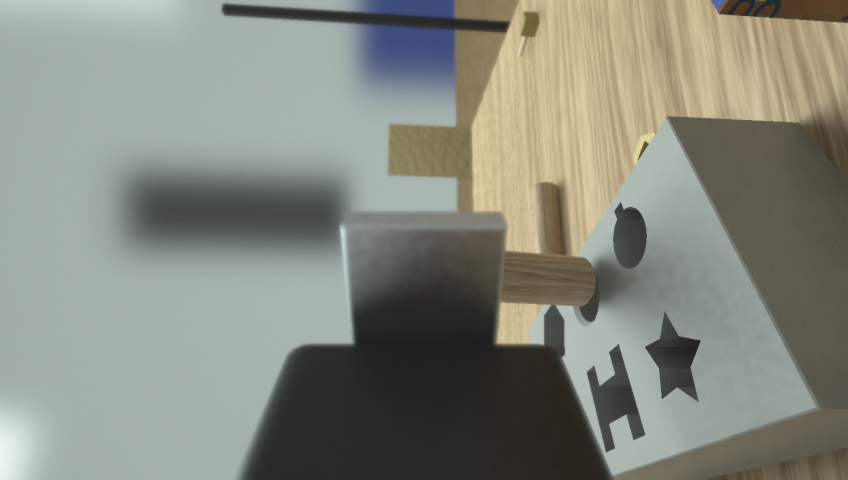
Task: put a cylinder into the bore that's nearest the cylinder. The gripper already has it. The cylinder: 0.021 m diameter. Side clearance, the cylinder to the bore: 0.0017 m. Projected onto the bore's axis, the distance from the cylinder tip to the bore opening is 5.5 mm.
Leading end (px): [583, 281]
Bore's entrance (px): [584, 294]
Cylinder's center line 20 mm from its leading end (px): [541, 278]
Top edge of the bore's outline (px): [583, 267]
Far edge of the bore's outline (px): [573, 294]
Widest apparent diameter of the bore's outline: 54 px
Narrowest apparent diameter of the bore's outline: 24 px
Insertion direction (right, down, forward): [1.00, 0.02, 0.08]
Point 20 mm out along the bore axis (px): [541, 293]
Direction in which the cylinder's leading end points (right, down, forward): [0.97, 0.08, 0.24]
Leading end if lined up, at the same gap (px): [572, 294]
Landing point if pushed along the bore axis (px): [596, 281]
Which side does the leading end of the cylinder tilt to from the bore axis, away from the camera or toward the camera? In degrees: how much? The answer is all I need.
10° away
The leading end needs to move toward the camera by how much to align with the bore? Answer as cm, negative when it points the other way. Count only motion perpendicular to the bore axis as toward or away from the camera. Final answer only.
-1.2
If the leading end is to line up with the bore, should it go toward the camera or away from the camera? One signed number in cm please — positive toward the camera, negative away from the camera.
-1.2
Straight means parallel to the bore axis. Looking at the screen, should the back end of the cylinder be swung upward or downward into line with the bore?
downward
